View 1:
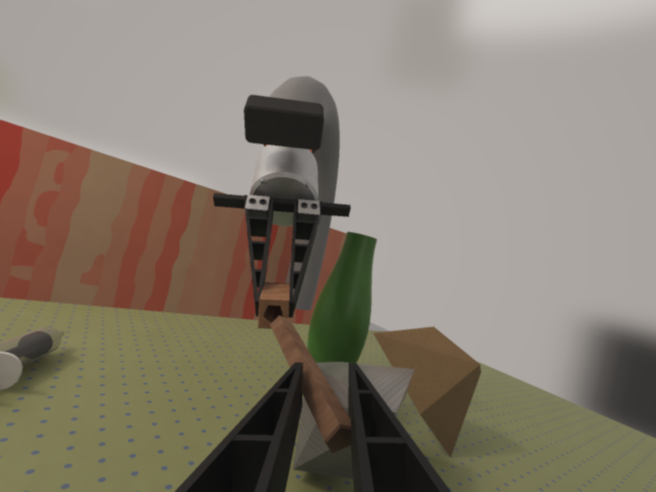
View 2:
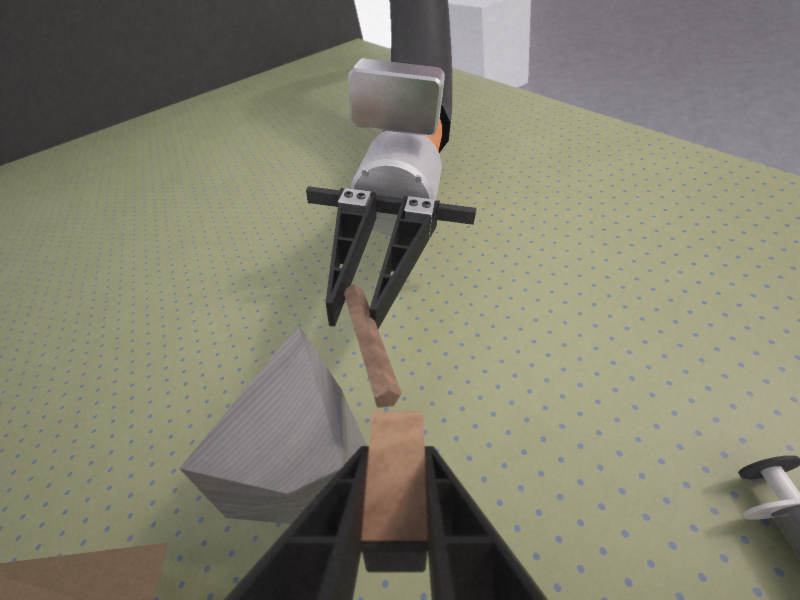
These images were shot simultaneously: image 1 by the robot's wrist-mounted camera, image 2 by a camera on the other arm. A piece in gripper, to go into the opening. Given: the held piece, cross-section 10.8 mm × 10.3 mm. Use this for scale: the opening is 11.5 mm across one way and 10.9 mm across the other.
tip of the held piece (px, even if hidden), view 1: (279, 324)
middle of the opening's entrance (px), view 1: (273, 314)
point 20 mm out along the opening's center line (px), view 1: (271, 327)
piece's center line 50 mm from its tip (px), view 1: (311, 382)
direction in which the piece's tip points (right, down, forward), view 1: [-0.40, -0.24, 0.89]
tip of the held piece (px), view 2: (387, 399)
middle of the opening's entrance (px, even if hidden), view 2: (398, 425)
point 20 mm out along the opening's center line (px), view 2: (399, 379)
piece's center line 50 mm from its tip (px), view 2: (362, 322)
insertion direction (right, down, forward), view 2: [0.00, 0.64, -0.77]
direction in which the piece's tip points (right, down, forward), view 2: [0.28, 0.52, -0.81]
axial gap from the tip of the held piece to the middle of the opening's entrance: 11.8 mm
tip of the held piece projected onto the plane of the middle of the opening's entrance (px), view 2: (386, 427)
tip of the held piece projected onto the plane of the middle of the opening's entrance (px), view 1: (280, 316)

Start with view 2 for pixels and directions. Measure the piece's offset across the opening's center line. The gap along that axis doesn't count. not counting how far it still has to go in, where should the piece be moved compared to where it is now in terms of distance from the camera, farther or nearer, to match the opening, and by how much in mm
nearer, 1.6 mm

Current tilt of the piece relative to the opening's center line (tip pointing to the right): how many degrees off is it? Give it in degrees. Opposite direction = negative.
16

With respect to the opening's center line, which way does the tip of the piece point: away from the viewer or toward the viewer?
toward

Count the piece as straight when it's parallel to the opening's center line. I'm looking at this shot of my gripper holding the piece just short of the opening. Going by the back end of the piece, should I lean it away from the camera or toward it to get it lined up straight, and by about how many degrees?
Toward the camera, 8°

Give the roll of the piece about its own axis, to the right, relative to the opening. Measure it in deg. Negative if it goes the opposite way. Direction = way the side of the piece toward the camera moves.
-25
